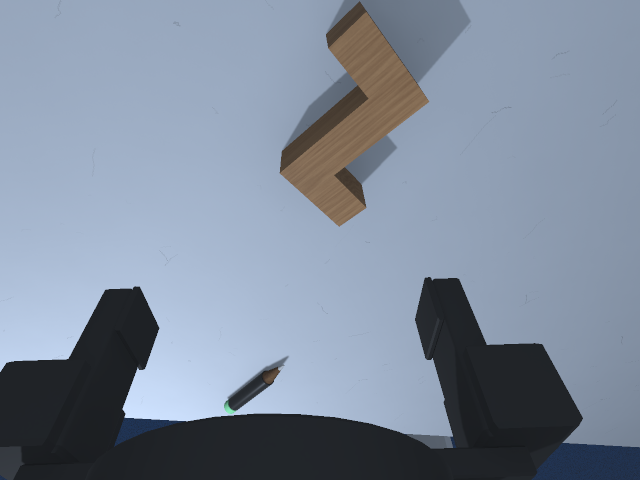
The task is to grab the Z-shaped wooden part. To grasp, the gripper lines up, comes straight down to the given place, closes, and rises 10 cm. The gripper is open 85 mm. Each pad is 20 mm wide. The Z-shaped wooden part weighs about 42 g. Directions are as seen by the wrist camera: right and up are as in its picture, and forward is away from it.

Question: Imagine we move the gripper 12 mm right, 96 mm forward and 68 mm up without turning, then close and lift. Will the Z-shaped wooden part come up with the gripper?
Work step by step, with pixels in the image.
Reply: Open fingertips: [247, 157] and [397, 153]
Their height above the table: 6 mm
Way in: clear.
The fingers overlap it by 19 mm from their tips.
Width at the pads: 41 mm
Once gripped, the pads press on it about 20° from head-on.
Weight: about 42 g
Center of mass: [347, 128], 25 mm horizontally from the middle of where it's gripped
The pads can hold that.
Answer: Yes.
